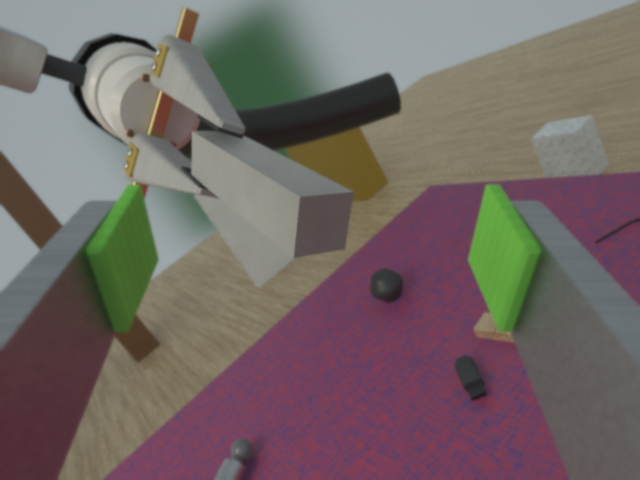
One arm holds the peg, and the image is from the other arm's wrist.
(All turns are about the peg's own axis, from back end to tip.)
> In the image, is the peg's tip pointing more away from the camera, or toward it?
Toward
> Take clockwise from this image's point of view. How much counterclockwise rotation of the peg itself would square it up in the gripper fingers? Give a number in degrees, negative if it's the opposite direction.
-17
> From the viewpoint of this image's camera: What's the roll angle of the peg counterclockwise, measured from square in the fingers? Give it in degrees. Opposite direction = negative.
17
